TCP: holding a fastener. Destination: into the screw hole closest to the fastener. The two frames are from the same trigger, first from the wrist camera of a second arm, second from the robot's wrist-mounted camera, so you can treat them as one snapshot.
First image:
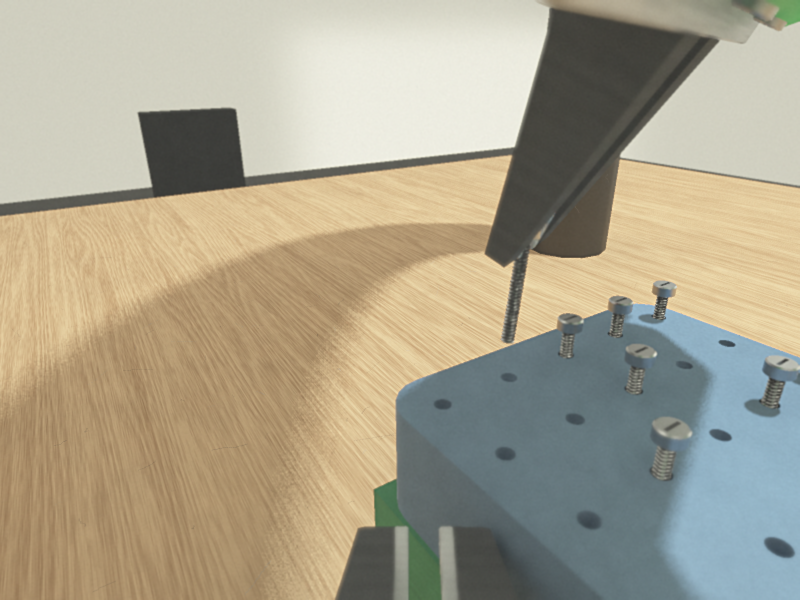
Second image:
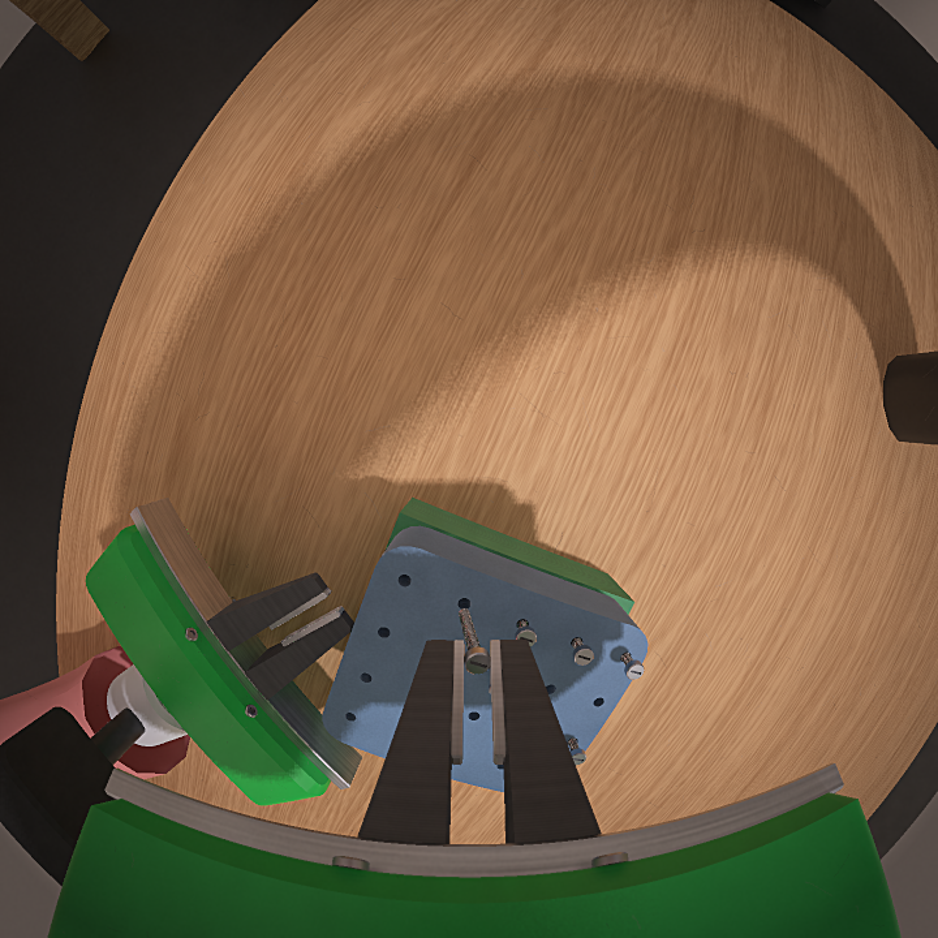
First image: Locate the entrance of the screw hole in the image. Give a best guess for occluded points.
[509, 377]
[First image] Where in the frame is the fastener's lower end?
[507, 341]
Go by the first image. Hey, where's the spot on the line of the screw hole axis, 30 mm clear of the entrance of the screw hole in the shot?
[519, 245]
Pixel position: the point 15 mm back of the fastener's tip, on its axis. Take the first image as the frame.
[518, 273]
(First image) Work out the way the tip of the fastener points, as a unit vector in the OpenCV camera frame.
[-0.09, 0.94, 0.32]
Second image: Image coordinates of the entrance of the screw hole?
[464, 603]
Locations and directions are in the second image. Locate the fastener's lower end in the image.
[463, 613]
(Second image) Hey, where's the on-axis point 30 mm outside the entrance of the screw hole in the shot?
[463, 656]
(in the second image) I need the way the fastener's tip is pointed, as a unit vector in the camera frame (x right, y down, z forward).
[-0.11, -0.12, 0.99]
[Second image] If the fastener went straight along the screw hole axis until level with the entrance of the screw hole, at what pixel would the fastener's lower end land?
[464, 600]
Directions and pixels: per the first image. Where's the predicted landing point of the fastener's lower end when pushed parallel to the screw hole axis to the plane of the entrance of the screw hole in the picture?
[504, 376]
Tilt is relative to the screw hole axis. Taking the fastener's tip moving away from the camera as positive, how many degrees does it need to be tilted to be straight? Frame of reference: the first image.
6°
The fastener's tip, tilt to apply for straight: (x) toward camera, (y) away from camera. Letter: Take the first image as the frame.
y
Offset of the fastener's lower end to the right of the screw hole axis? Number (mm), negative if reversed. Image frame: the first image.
-1.0
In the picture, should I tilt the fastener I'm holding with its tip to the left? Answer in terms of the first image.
No
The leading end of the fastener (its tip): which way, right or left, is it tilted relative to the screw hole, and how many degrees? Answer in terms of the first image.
Left, 5°
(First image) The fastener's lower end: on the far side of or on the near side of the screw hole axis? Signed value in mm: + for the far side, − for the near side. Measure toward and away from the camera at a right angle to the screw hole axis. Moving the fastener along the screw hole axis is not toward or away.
0.3
